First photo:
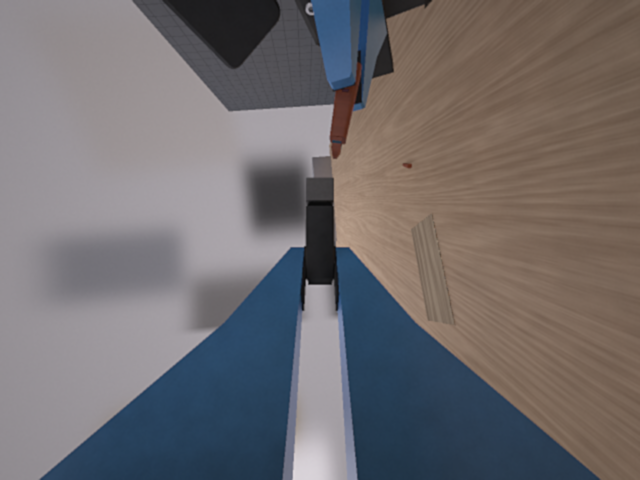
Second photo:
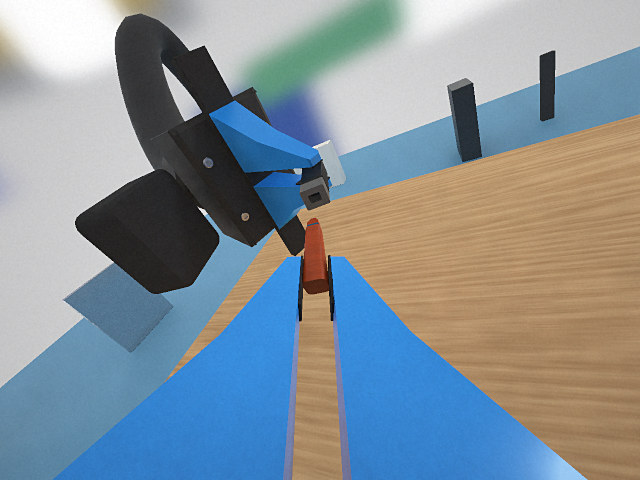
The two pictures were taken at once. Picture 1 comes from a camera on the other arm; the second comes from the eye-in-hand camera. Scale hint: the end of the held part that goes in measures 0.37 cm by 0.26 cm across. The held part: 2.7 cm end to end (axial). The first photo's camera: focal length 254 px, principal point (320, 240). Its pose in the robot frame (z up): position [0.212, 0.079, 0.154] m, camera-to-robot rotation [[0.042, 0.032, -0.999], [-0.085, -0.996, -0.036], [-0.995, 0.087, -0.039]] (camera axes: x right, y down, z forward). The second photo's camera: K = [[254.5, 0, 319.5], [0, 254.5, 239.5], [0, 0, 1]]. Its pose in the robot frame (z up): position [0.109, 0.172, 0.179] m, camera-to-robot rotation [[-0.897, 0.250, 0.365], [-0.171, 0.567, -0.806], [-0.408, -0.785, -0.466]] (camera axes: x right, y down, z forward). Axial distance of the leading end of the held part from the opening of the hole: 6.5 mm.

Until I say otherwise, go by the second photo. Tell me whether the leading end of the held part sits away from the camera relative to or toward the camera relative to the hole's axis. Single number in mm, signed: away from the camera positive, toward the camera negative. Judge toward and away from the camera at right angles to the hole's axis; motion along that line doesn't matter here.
5
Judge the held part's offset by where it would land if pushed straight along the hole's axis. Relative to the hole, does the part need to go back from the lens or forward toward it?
Forward toward the lens, 5 mm.
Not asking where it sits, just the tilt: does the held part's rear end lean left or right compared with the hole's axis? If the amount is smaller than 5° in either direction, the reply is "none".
none
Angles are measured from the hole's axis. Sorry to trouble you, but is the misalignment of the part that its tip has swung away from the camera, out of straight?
No
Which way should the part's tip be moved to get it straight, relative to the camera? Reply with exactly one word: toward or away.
away
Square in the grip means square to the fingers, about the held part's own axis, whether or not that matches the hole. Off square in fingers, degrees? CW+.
-17.8°
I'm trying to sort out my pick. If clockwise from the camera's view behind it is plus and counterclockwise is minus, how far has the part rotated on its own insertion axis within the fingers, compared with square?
-17.8°
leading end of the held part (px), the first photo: (334, 157)
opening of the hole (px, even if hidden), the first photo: (320, 183)
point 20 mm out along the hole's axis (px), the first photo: (320, 118)
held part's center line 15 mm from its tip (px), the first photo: (343, 108)
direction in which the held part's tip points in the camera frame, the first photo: [-0.17, 0.98, -0.09]
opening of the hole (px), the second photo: (315, 197)
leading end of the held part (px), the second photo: (313, 219)
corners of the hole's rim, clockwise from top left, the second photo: (307, 196), (319, 191), (322, 199), (311, 203)
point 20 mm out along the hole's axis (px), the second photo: (315, 229)
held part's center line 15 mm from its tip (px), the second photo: (314, 253)
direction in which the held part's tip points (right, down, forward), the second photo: [-0.04, -0.72, 0.69]
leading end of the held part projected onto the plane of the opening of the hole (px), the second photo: (313, 209)
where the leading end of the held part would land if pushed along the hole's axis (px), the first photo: (334, 180)
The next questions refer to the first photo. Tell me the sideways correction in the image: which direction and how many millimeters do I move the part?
Left, 4 mm
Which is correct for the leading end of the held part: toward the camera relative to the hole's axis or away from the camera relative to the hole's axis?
toward
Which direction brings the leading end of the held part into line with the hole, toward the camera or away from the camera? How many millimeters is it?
2 mm away
